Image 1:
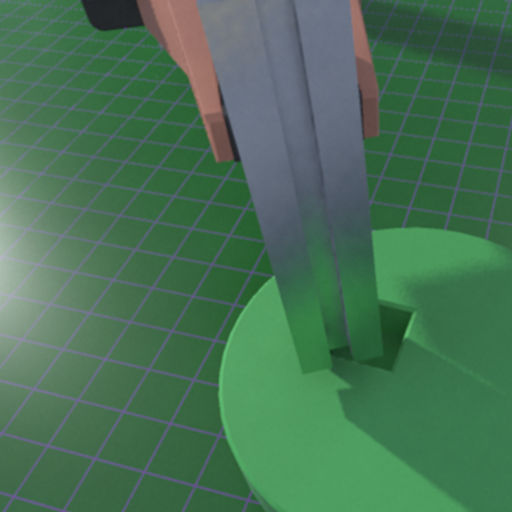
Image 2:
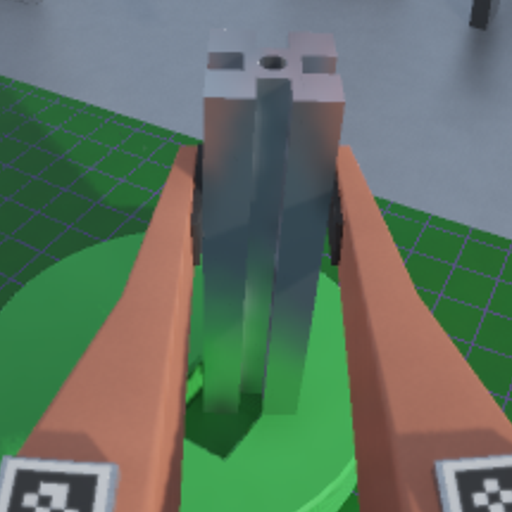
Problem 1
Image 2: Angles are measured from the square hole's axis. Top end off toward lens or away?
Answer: toward
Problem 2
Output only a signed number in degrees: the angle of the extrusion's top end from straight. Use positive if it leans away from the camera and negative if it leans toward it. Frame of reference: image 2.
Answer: -3.2
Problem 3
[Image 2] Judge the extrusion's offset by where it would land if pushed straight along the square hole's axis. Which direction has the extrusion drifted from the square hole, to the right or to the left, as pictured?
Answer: It has drifted to the right.
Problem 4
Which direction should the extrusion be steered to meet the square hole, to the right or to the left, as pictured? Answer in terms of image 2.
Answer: It should be steered to the left.
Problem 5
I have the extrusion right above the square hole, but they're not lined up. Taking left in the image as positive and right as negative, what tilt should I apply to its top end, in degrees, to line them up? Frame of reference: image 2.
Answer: 2.1°
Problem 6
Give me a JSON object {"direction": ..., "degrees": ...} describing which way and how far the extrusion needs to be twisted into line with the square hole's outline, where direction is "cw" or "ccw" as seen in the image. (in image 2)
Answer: {"direction": "cw", "degrees": 32.4}
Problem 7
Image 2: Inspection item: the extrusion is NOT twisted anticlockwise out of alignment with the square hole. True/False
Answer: False
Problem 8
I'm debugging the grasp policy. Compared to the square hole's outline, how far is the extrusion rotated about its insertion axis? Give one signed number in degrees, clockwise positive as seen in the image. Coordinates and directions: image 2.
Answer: -32.4°
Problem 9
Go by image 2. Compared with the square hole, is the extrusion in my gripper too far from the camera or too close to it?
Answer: It's too far from the camera.
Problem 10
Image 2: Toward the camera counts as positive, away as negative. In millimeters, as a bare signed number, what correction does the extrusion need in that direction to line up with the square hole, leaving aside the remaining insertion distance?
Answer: 5.4
